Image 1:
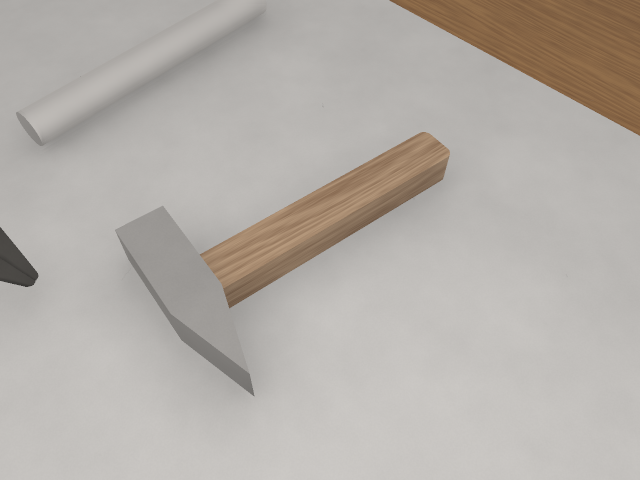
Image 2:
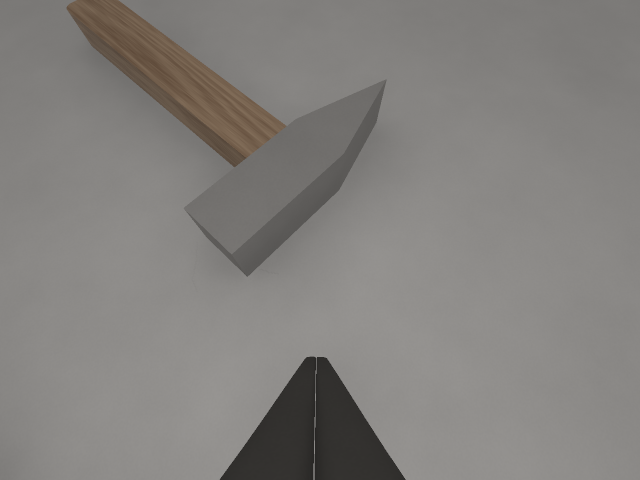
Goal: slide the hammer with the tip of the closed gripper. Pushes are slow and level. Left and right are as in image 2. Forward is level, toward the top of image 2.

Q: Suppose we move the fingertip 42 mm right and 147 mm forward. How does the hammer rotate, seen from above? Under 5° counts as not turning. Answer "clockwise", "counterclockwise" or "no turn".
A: no turn

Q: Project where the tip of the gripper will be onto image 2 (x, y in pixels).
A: [393, 74]
